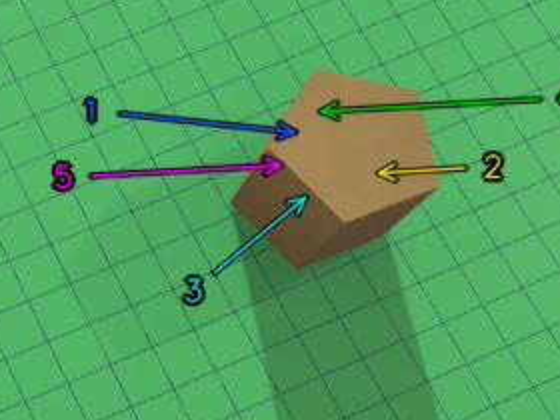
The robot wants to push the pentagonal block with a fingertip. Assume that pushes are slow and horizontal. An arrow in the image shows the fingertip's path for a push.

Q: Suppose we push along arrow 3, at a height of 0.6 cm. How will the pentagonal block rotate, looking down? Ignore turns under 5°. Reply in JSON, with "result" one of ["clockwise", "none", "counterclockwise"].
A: {"result": "none"}
